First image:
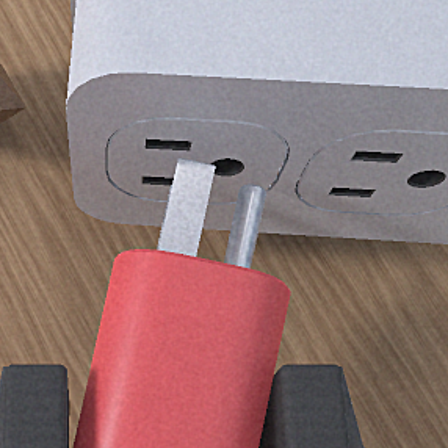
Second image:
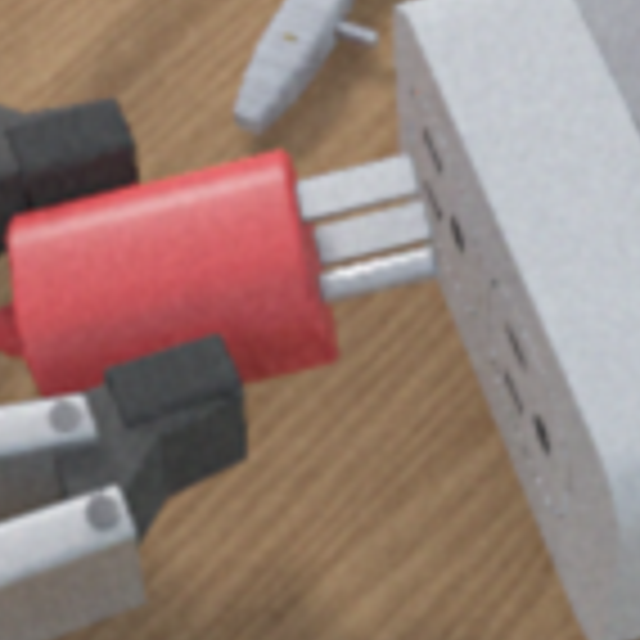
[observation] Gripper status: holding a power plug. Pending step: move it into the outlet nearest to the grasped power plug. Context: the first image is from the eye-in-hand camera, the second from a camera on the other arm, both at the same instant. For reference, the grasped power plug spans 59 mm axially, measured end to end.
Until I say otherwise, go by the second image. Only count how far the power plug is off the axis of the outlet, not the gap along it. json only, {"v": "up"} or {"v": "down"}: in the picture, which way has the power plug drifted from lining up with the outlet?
{"v": "down"}

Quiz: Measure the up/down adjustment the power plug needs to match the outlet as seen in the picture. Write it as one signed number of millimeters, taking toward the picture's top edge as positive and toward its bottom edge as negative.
+2.7 mm

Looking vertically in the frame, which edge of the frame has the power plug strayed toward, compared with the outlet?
The bottom edge

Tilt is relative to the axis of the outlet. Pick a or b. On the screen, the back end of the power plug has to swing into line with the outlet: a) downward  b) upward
a

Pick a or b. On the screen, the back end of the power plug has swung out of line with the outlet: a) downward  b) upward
b

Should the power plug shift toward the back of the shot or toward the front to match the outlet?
Toward the back

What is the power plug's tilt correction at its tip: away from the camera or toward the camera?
The tip needs 11° away from the camera.

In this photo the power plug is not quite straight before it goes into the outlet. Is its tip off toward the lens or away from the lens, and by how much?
Toward the lens, 11°

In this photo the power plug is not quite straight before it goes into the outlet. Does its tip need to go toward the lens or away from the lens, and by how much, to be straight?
Away from the lens, 11°
